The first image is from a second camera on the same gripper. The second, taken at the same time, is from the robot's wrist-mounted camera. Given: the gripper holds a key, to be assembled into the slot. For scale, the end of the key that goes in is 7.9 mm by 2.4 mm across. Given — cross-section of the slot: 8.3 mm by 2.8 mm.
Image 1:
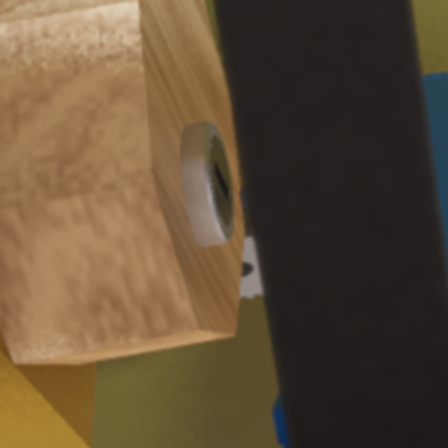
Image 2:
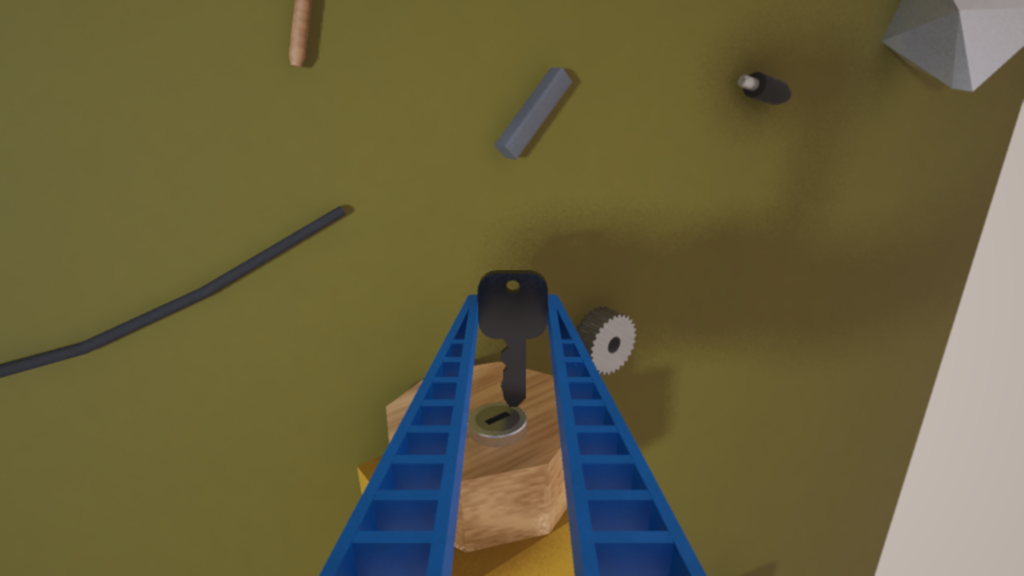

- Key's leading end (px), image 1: (240, 197)
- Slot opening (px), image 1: (221, 180)
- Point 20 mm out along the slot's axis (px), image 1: (350, 157)
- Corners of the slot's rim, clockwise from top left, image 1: (214, 158), (227, 187), (227, 202), (214, 174)
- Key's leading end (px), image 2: (513, 405)
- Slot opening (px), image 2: (497, 418)
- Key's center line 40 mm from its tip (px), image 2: (512, 285)
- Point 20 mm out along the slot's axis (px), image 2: (494, 361)
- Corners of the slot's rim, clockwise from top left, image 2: (483, 421), (505, 411), (510, 415), (489, 425)
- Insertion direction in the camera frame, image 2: [0.04, 0.92, 0.38]
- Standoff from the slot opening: 1.5 mm
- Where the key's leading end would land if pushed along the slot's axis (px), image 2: (513, 409)
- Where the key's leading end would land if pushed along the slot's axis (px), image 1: (231, 198)
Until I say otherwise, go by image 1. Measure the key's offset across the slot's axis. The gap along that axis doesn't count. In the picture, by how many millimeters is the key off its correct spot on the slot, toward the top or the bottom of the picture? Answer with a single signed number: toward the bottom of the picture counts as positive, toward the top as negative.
+3.0 mm
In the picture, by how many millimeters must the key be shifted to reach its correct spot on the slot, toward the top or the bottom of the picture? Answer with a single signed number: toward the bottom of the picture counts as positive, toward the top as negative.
-3.0 mm
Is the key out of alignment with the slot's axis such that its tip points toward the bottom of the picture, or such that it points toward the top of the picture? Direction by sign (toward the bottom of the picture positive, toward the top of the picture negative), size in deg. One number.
0
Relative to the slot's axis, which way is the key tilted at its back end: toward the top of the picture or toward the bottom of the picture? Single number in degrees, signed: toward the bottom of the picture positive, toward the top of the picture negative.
0
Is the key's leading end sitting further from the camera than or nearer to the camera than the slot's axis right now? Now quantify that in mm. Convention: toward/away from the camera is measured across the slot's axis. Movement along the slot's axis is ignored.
Further, 6.1 mm
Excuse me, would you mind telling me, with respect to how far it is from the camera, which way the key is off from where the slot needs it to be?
Too far from the camera
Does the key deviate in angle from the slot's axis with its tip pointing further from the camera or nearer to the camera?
Nearer
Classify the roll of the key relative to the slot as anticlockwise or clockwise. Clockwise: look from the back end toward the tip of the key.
Clockwise
